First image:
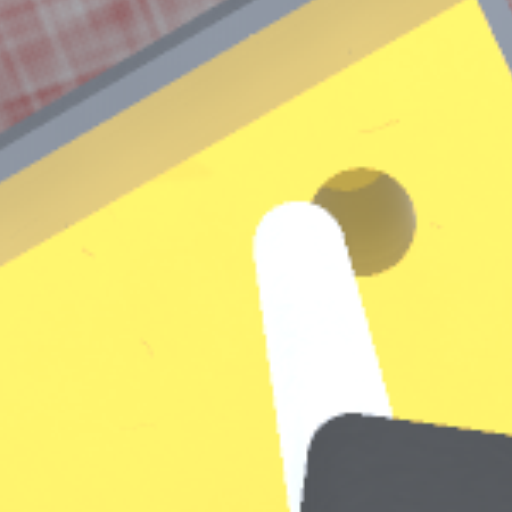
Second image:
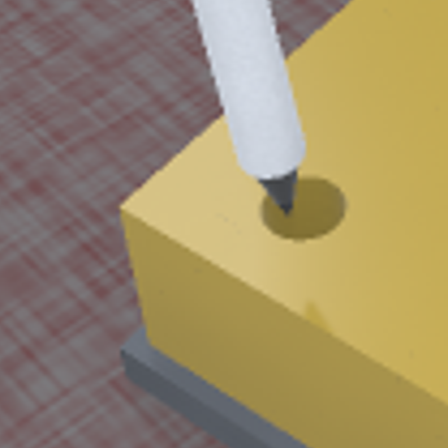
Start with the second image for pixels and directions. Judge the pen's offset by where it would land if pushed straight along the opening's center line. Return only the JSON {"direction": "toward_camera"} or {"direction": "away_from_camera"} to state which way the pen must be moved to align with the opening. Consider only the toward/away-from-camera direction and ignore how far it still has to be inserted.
{"direction": "away_from_camera"}
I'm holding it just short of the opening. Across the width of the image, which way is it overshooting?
To the left.
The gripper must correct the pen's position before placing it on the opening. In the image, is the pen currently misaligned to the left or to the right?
To the left
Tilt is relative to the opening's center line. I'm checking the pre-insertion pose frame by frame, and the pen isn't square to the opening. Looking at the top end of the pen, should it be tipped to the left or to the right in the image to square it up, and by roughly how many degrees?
To the right, about 4°
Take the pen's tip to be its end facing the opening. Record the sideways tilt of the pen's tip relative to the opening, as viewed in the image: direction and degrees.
Right, 4°
